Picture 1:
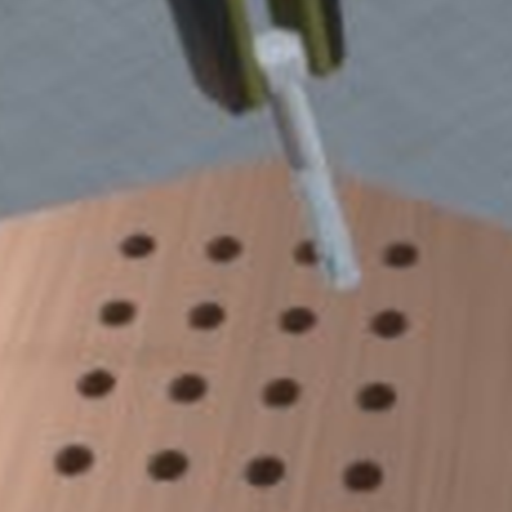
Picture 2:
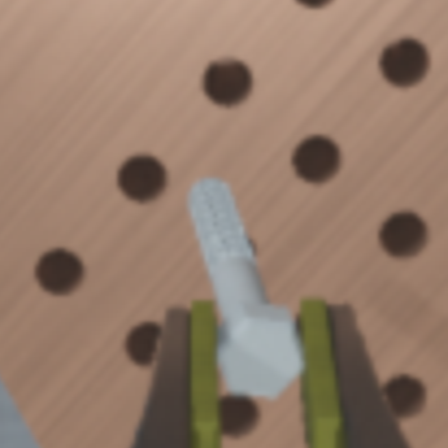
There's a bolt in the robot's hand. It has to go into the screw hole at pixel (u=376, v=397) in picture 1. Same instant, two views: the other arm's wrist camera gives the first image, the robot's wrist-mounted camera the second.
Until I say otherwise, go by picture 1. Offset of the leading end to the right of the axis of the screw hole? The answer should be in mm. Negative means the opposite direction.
-2.4

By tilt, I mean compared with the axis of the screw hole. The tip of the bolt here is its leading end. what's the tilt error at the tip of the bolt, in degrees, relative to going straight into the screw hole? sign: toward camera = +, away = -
+3°

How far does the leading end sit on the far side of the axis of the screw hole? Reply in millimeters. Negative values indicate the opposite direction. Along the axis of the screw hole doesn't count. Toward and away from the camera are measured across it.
7.7

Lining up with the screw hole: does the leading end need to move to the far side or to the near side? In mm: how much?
7.7 mm to the near side

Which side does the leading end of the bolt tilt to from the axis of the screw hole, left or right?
Right

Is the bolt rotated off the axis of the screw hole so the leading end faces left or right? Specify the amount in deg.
9 degrees right
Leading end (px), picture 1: (343, 279)
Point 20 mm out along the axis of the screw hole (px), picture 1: (364, 270)
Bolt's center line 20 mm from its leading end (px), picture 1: (300, 142)
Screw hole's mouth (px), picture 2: (227, 82)
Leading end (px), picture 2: (209, 197)
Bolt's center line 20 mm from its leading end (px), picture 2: (239, 290)
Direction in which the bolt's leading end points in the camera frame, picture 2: [-0.14, -0.46, 0.88]
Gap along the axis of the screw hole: 11.7 mm
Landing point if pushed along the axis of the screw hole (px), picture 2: (208, 165)
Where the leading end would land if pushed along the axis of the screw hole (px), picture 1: (351, 352)

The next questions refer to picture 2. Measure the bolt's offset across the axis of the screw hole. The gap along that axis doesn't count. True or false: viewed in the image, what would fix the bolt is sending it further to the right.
True

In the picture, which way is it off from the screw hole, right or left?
left

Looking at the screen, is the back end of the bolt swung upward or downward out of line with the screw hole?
downward

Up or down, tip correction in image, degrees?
Down 7°
